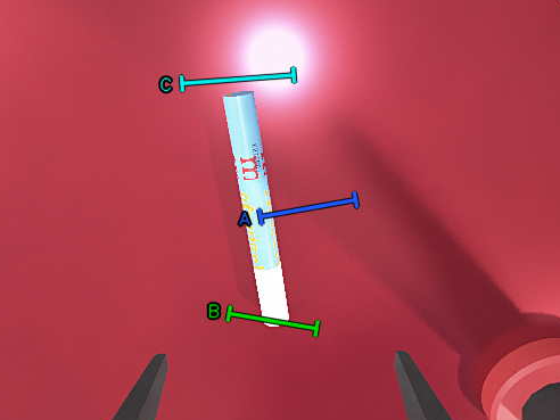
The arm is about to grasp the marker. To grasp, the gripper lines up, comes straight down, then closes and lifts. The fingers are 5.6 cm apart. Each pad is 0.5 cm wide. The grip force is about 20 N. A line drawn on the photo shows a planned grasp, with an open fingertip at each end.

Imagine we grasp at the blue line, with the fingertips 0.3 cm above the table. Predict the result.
A finger hits the marker on the way in.
